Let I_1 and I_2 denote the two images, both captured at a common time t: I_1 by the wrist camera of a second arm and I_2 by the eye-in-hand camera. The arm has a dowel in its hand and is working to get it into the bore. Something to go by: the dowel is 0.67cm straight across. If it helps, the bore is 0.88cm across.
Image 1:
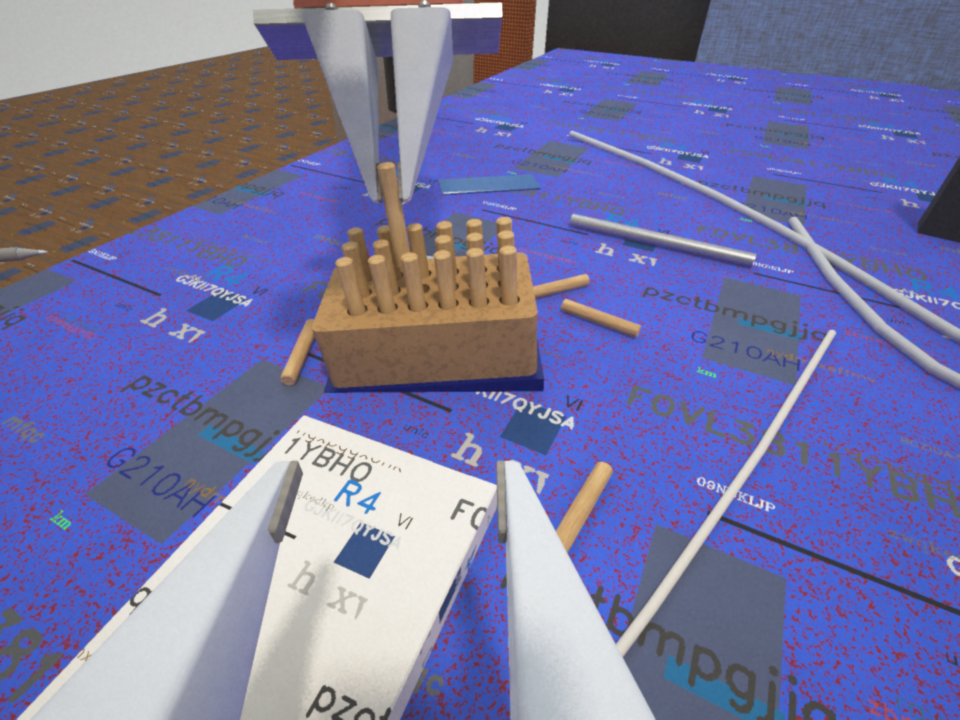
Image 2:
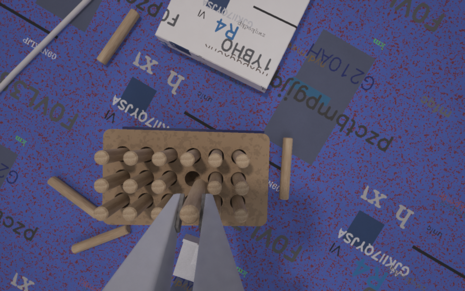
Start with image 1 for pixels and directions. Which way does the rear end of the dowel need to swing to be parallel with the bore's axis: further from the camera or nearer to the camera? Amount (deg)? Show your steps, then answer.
Leading end at [404, 265]
30 mm back along its center line: [391, 196]
If it were straight, that would be at [391, 197]
The difference has a component of 1.2 px further from the camera
At about 1.01 px/mm, that's 1.2 / 1.01 = 1.2 mm
Its rear end leans asin(1.2 / 30) = 2° that way, so its leading end points nearer to the camera
Final answer: Nearer, 2 deg

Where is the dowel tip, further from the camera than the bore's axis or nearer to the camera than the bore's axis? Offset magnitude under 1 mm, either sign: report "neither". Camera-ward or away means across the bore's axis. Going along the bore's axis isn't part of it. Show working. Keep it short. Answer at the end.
Leading end at [404, 265], bore at [420, 289]
Gap along the axis ≈ 11.6 mm
Pushed straight in, it lands at [408, 288]
Its miss has a component of 2.5 px further from the camera
Scale that way ≈ 1.21 px/mm
Offset = 2.5 / 1.21 = 2.1 mm
Final answer: Further

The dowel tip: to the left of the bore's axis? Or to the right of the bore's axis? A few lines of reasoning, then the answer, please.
Leading end at [404, 265], bore at [420, 289]
Gap along the axis ≈ 11.6 mm
Pushed straight in, it lands at [408, 288]
Its miss has a component of 11.0 px to the left
Scale that way ≈ 2.27 px/mm
Offset = 11.0 / 2.27 = 4.8 mm
Final answer: Left

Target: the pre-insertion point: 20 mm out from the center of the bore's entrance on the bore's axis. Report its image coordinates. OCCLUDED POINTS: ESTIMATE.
[413, 248]

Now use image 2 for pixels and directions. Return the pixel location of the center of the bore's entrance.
[192, 178]

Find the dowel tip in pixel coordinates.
[199, 185]

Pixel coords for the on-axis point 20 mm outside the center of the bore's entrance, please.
[187, 186]

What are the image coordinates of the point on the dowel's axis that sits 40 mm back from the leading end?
[190, 212]

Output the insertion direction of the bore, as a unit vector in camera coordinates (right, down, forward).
[-0.05, -0.03, 1.00]

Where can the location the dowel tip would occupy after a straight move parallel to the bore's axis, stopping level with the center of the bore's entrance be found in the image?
[201, 181]

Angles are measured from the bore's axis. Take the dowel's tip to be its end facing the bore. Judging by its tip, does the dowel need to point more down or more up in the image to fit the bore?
down

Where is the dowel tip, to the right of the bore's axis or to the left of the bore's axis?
Right

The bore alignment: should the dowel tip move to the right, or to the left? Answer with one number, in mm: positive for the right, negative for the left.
-5.1
